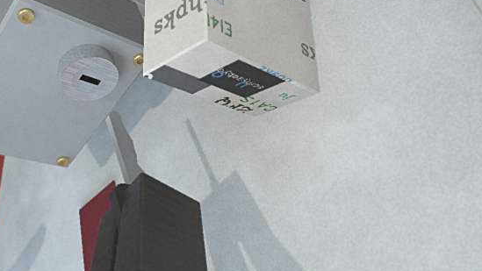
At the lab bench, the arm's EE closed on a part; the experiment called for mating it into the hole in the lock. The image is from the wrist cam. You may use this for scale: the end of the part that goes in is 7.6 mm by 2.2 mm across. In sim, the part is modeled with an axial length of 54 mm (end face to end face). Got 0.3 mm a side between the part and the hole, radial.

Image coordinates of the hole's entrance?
(90, 79)
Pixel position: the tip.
(114, 113)
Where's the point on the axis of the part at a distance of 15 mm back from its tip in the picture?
(125, 145)
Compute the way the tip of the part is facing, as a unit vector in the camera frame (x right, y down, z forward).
[-0.31, -0.70, 0.65]
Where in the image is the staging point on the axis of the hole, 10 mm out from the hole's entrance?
(95, 98)
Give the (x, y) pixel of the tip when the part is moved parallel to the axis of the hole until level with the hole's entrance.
(102, 73)
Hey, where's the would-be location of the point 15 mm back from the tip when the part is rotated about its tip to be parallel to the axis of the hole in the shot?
(124, 145)
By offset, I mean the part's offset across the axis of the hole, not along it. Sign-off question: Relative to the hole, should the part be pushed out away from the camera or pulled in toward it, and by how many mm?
Out away from the camera, 2 mm
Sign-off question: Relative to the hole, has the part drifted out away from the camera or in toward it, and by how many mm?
In toward the camera, 2 mm
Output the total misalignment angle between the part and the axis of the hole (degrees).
1
